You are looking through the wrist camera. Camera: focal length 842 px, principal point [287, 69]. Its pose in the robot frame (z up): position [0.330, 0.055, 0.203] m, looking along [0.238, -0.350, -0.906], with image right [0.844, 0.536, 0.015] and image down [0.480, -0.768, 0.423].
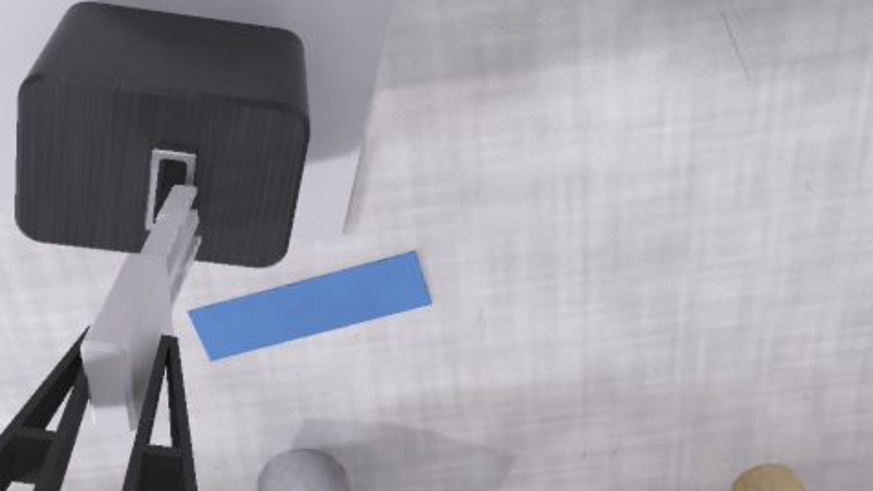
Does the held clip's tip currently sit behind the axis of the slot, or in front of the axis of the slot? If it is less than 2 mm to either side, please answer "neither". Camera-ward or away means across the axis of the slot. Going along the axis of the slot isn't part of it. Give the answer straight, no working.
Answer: behind

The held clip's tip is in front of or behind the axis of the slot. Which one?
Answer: behind

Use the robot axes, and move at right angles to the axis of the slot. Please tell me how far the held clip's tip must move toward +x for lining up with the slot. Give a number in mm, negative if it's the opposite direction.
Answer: -5.3

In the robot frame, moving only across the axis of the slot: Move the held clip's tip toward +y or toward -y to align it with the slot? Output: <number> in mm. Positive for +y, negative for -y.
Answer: 1.3

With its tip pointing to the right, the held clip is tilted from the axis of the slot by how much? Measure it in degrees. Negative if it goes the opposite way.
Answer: 10

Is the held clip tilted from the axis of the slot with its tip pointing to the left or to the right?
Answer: right

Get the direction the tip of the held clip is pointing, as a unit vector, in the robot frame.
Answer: [0.13, 0.13, -0.98]
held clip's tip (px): [187, 213]

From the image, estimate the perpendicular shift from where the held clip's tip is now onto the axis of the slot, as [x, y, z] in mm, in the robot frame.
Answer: [-5.3, 1.3, 0.0]
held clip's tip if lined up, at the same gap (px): [168, 198]

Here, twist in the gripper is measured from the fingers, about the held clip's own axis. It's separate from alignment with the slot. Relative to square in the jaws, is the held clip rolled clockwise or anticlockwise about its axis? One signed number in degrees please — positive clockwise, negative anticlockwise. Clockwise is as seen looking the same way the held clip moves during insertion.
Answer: -10
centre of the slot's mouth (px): [169, 194]

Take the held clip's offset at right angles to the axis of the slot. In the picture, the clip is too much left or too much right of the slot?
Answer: Too much right

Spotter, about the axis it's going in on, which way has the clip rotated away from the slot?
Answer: Counterclockwise

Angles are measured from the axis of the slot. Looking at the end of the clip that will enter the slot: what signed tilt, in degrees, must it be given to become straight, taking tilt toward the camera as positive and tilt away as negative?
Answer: -4°

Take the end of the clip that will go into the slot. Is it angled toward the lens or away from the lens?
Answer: Toward the lens
